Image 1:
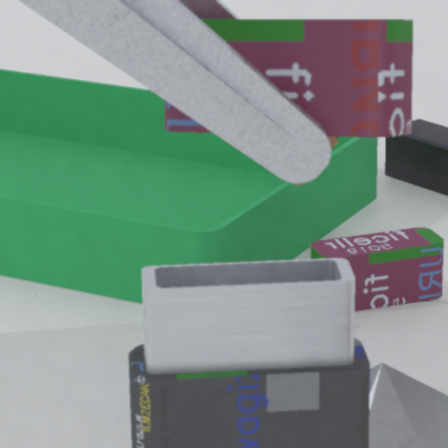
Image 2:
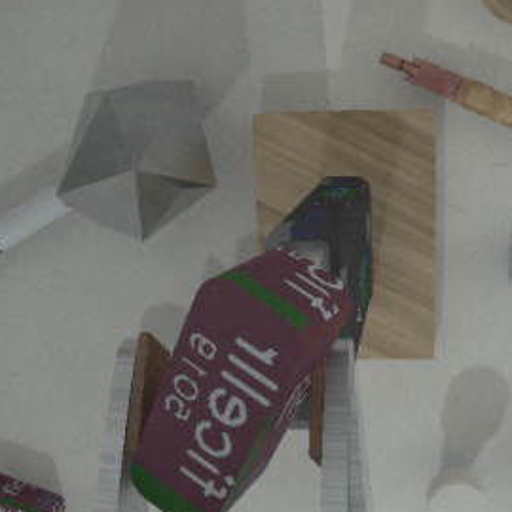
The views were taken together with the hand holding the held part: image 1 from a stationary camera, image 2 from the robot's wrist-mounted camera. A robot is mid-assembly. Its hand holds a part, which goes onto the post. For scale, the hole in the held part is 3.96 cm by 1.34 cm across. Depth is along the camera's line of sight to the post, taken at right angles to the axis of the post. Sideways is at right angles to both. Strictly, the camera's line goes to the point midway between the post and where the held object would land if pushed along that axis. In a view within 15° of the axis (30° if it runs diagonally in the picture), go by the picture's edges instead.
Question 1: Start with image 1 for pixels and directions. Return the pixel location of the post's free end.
(247, 273)
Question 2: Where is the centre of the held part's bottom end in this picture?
(286, 132)
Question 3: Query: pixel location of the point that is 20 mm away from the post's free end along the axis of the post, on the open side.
(246, 168)
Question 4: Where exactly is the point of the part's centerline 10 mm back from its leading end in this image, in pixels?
(286, 75)
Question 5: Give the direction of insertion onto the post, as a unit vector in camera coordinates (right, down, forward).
[0.01, 0.93, 0.37]
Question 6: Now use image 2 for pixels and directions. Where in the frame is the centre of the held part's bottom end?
(264, 370)
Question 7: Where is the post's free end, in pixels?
(293, 349)
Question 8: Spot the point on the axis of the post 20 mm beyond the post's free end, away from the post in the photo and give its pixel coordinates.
(274, 391)
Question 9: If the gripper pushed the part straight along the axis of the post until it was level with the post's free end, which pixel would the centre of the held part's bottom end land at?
(292, 316)
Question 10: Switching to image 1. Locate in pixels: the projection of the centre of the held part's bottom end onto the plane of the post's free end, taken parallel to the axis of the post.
(286, 272)
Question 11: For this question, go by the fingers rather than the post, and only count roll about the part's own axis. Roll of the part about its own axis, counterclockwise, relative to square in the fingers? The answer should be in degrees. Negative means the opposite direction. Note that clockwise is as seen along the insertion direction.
-29.8
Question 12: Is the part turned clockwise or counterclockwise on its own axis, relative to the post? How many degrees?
Clockwise, 29.5°
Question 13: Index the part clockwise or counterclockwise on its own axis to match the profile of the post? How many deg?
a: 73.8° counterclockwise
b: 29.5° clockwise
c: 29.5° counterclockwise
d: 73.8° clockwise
c
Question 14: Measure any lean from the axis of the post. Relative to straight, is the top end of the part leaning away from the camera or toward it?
It leans 14.3 degrees away from the camera.
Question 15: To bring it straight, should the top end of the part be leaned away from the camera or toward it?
Lean it 14.3 degrees toward the camera.
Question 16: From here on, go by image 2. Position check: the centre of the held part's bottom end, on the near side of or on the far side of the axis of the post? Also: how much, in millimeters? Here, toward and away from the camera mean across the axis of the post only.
Near side, 6 mm
